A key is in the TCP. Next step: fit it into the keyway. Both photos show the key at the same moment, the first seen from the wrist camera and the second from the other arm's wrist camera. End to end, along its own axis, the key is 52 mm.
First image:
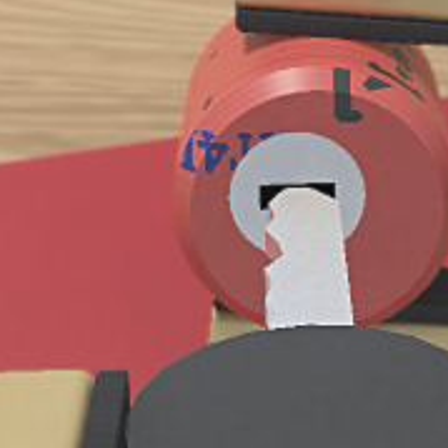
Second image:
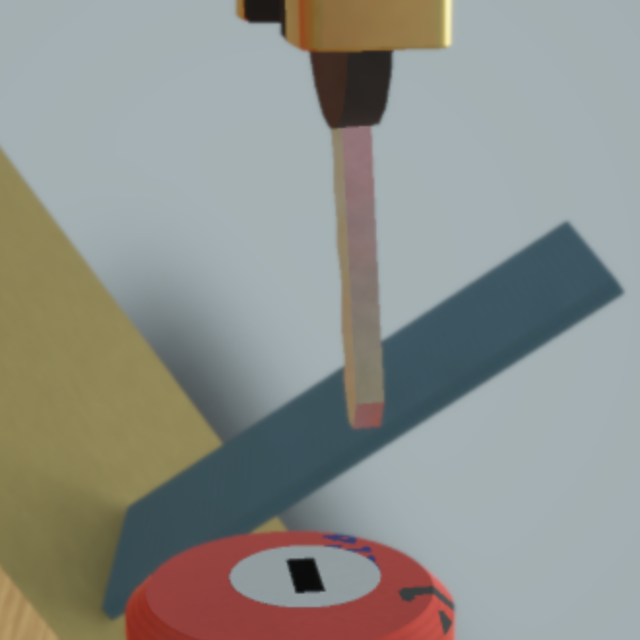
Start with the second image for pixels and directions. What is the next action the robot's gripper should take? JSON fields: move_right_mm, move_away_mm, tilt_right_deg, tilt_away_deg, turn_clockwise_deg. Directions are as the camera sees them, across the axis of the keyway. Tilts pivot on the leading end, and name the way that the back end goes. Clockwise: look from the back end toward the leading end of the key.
{"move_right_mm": -5.2, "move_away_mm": -0.7, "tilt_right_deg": 3, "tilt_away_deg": 2, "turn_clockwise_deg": 0}
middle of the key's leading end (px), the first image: (297, 199)
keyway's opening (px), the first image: (297, 195)
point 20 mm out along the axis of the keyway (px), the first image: (299, 285)
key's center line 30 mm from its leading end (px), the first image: (310, 375)
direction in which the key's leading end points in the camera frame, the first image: [-0.05, -0.28, 0.96]
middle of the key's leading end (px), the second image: (364, 423)
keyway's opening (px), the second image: (305, 575)
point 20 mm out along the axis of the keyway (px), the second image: (302, 353)
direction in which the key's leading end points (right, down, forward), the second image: [0.06, 0.97, 0.25]
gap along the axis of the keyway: 13.6 mm
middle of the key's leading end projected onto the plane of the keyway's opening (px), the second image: (365, 572)
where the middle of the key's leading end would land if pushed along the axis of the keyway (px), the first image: (296, 144)
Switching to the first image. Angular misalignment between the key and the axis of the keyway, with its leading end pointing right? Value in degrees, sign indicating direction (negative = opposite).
-1
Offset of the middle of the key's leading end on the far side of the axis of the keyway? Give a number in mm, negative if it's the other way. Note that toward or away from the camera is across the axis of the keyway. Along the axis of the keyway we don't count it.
-5.3
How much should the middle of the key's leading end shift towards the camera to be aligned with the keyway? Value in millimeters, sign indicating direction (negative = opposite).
-5.3
